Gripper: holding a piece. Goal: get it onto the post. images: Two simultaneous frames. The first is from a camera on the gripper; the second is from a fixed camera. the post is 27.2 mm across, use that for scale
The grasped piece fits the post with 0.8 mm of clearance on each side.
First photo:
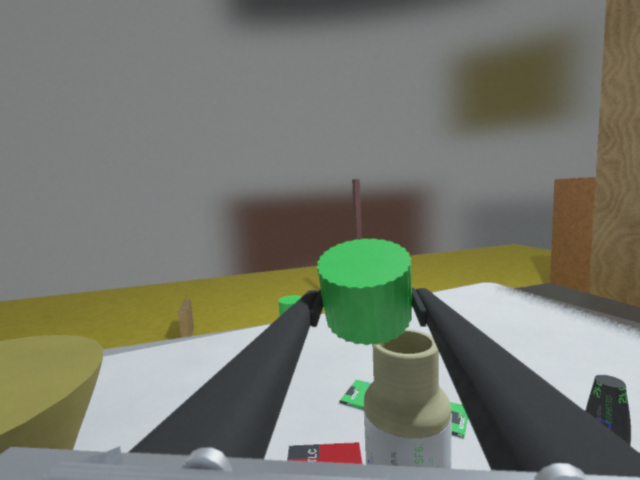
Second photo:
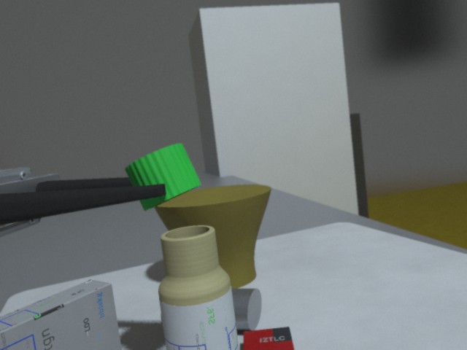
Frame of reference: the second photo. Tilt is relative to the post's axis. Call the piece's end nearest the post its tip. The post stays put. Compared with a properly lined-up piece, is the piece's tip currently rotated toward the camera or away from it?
The tip is rotated 9° toward the camera.
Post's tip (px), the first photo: x=404, y=341
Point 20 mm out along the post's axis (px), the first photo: x=403, y=295
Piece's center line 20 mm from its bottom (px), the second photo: x=157, y=164
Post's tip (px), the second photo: x=187, y=232
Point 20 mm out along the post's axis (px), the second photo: x=182, y=192
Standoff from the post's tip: 15.8 mm
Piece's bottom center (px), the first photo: x=368, y=314
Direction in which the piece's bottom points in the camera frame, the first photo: [0.14, 0.88, 0.45]
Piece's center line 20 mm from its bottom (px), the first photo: x=364, y=270
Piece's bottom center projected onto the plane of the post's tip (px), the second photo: x=177, y=226
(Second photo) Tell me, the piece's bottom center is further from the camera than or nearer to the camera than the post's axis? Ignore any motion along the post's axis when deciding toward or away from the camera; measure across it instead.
Further
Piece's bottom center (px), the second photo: x=173, y=197
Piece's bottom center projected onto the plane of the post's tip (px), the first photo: x=369, y=352
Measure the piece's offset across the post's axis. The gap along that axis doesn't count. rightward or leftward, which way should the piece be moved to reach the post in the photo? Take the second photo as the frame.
rightward
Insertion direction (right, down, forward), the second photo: [0.12, 0.99, 0.09]
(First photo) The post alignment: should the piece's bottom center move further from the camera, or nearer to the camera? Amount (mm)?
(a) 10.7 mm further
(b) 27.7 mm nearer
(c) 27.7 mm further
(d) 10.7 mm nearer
a
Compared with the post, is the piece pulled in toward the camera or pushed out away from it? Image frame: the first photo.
Pulled in
